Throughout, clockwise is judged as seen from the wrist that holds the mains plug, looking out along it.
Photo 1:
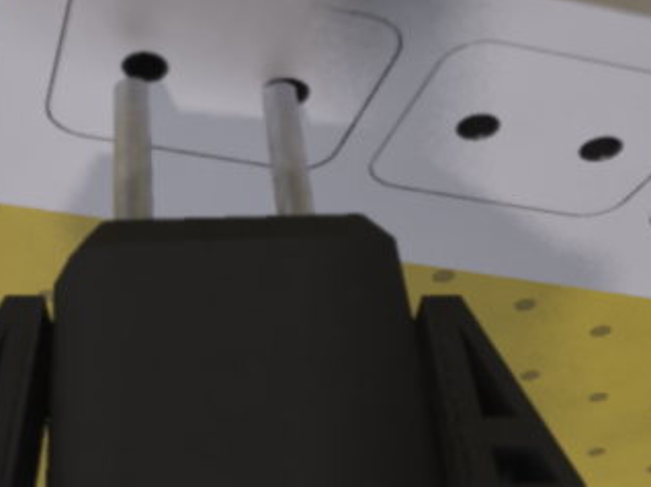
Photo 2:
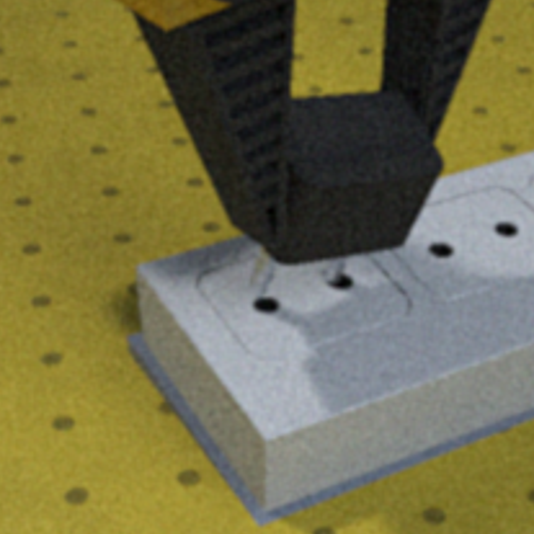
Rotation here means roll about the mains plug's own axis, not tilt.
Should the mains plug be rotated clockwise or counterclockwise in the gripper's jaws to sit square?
Counterclockwise
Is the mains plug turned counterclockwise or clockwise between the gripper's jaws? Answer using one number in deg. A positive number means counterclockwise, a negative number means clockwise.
-16
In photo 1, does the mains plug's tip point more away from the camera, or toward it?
Away
